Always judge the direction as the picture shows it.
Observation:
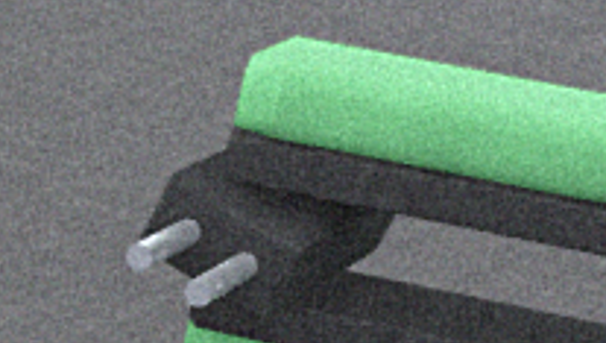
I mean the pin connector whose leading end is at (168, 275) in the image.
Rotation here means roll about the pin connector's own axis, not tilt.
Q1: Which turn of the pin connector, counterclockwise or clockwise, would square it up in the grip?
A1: counterclockwise
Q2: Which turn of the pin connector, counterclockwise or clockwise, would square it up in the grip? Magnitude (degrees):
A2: 14 degrees counterclockwise
